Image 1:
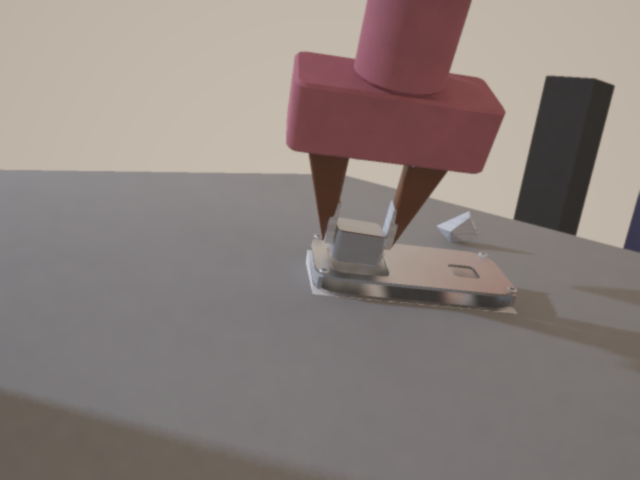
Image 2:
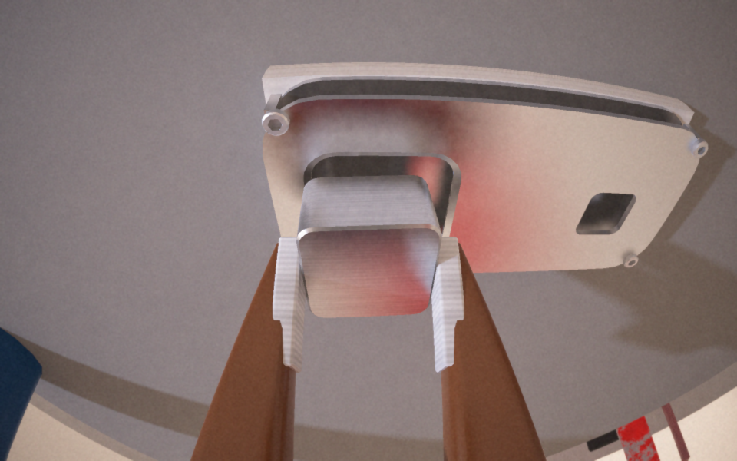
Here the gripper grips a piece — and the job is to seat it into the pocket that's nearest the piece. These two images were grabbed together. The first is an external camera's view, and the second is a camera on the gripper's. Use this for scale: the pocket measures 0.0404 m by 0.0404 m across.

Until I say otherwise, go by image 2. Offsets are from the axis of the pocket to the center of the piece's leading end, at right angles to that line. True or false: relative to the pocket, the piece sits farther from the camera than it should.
True
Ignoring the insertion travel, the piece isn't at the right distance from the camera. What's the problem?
It's too far from the camera.
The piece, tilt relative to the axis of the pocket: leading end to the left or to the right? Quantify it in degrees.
3° left
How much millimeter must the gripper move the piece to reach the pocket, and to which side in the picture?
4.7 mm to the right
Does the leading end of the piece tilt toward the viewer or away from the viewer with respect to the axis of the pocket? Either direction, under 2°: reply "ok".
away
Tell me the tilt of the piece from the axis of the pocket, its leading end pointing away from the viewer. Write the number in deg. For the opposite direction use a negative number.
6
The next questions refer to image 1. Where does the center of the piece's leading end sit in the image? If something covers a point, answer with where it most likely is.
(353, 255)
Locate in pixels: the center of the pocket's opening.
(358, 260)
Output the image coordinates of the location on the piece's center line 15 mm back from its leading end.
(357, 235)
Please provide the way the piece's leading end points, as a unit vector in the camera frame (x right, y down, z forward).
[-0.18, 0.94, 0.29]
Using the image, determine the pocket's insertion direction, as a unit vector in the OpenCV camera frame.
[-0.15, 0.91, 0.39]
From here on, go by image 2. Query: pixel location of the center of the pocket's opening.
(381, 212)
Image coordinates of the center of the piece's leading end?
(366, 223)
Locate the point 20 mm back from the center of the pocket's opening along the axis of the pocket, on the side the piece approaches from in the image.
(383, 265)
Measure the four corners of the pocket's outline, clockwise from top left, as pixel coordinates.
(307, 158), (458, 159), (439, 255), (321, 255)
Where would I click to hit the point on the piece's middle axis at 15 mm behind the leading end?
(368, 260)
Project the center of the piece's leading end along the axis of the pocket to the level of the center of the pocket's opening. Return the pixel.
(366, 214)
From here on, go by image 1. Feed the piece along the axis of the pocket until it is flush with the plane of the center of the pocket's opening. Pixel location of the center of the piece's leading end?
(352, 260)
